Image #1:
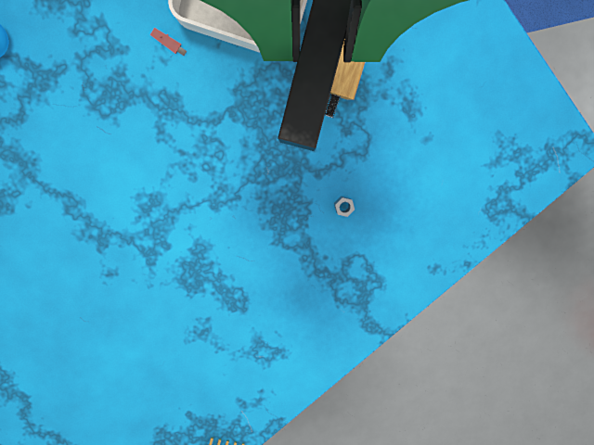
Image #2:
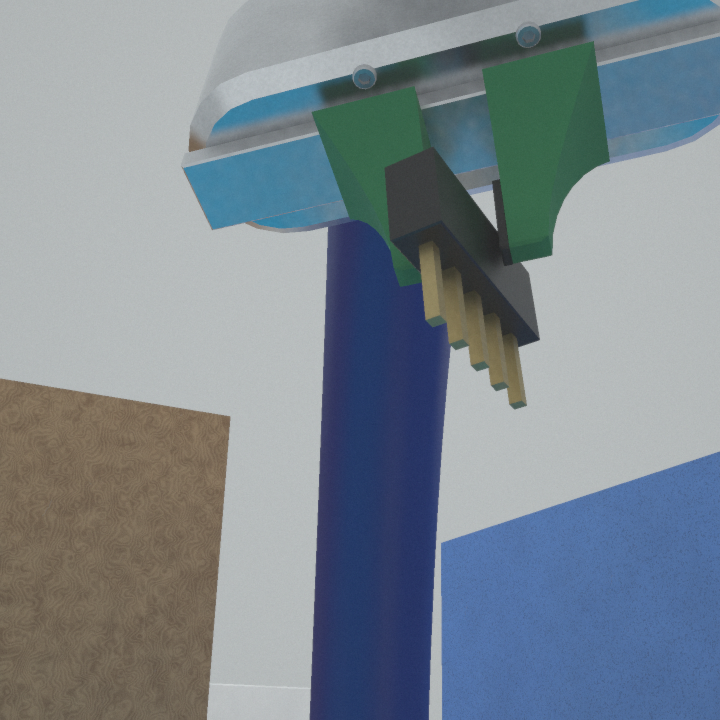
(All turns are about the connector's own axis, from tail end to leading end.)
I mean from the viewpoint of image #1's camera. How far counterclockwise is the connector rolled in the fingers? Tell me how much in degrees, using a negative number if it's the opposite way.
-14

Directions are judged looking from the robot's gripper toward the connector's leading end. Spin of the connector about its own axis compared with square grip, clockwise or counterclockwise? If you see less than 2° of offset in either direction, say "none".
clockwise

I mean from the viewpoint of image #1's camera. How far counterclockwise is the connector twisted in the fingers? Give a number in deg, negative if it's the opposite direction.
-14
